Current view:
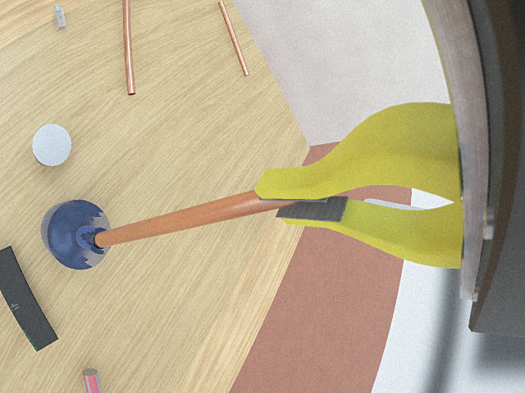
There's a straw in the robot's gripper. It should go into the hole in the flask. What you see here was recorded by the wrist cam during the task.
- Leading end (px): [101, 239]
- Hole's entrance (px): [100, 241]
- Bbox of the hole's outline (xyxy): [92, 232, 107, 249]
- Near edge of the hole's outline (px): [93, 238]
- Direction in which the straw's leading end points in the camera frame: [-0.90, 0.23, 0.38]
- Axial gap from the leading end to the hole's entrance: 4 mm
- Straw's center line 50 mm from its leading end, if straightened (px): [141, 250]
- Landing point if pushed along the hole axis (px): [98, 239]
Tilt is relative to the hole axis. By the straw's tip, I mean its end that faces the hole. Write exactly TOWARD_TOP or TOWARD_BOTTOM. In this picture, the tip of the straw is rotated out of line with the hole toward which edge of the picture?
TOWARD_BOTTOM
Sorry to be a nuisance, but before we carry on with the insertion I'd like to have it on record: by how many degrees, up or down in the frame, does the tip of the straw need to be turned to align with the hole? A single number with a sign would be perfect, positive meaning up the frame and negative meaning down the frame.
+15°
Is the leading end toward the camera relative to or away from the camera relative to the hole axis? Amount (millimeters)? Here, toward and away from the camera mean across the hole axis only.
Toward, 1 mm
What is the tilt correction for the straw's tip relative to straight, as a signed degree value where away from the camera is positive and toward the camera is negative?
+12°
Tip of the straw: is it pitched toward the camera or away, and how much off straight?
Toward, 12°
